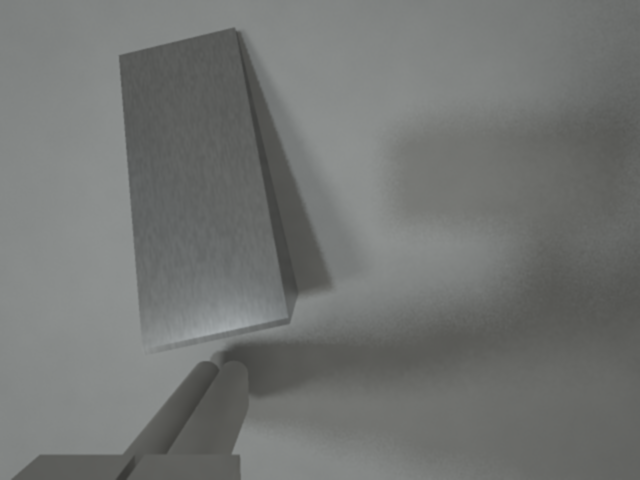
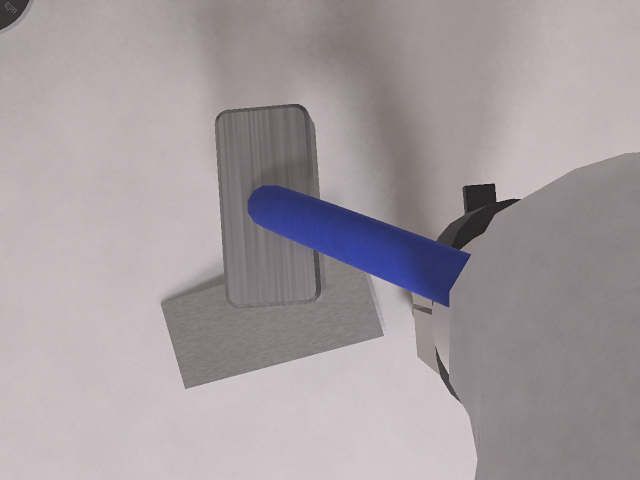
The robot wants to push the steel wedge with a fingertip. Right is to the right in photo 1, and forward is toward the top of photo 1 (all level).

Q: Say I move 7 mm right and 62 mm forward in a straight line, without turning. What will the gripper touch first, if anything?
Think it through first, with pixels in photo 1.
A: Path of the gripper's tip: (221, 388) to (235, 230)
Height above the table: 9 mm to 9 mm
After 16 mm, a finger hits the steel wedge at (167, 349).
Answer: The steel wedge
